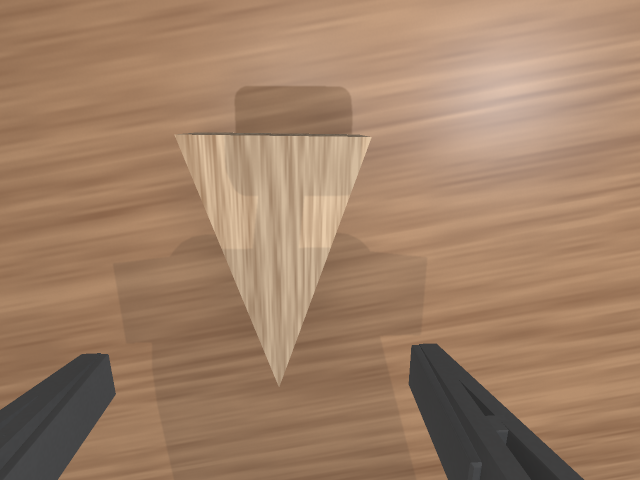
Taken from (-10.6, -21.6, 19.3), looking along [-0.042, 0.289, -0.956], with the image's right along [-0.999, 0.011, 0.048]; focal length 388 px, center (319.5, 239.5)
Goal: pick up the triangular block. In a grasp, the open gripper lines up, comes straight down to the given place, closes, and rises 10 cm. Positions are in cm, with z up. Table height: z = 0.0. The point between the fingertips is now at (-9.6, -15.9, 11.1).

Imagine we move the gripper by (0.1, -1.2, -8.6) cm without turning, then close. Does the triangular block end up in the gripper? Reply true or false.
true
